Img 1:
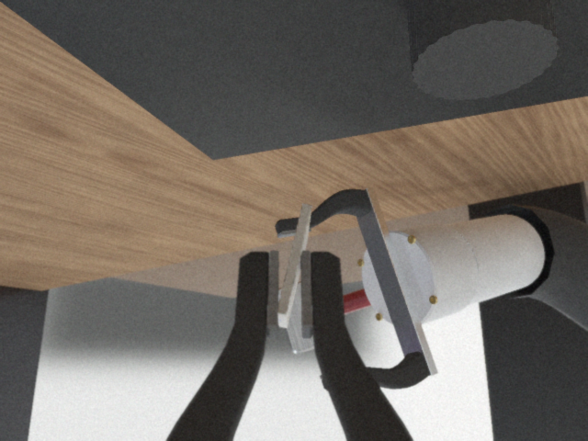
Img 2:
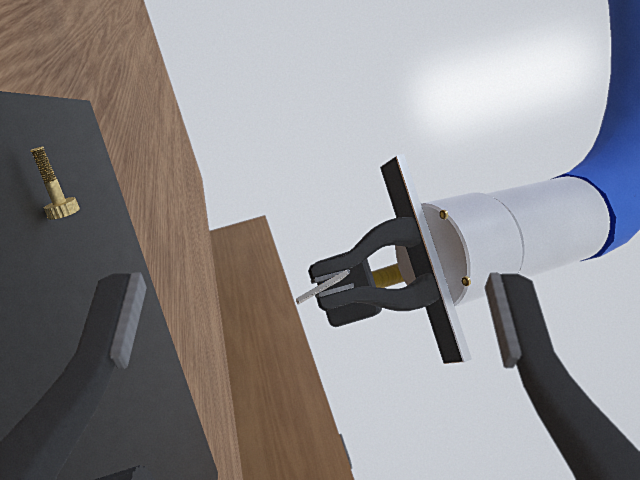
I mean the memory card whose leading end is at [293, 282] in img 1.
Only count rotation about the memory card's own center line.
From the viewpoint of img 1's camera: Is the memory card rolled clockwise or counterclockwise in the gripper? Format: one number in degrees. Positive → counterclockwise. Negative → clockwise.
-13

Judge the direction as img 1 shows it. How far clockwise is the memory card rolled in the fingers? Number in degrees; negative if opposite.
13

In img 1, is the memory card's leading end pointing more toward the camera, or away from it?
away
